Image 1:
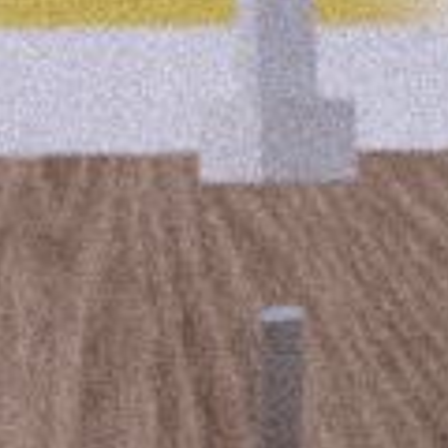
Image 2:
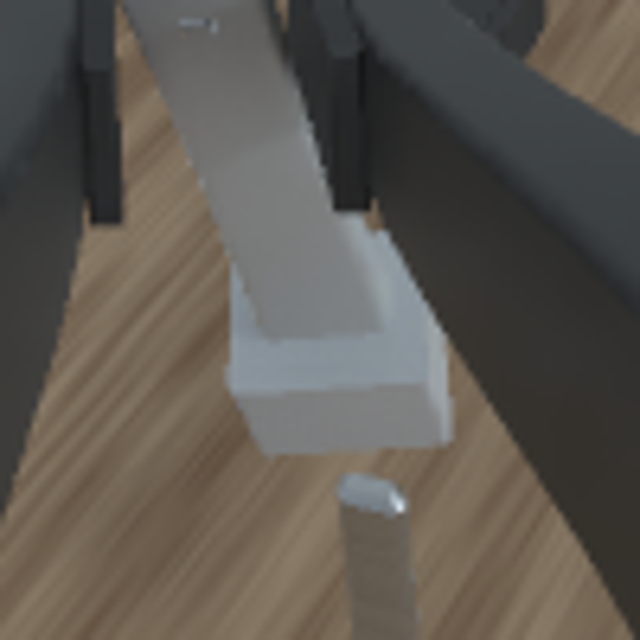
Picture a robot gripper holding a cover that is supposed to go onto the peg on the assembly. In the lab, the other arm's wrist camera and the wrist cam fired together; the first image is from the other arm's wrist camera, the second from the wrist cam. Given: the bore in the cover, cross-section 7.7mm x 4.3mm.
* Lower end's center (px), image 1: (278, 182)
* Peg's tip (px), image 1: (282, 309)
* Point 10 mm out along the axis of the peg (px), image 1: (285, 241)
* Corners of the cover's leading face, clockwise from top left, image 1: (196, 183), (294, 181), (360, 181), (260, 183)
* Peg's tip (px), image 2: (371, 486)
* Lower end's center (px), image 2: (352, 374)
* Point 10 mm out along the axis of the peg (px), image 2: (364, 414)
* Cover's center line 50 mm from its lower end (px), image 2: (217, 47)
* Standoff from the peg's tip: 18 mm
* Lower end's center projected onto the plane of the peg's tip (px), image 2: (366, 507)
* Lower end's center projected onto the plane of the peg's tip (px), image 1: (275, 303)
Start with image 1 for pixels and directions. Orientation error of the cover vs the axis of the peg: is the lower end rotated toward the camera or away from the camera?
Toward
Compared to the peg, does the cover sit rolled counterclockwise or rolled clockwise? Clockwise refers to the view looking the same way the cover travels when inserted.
Counterclockwise
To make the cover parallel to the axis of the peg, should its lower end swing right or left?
Left
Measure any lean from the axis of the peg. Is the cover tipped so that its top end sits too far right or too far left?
left
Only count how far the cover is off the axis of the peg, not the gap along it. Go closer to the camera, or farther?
Closer.
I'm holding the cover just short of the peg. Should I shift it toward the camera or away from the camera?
I should shift it toward the camera.
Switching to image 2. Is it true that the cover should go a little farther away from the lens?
Yes
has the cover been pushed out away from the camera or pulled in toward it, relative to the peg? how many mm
pulled in toward the camera, 2 mm
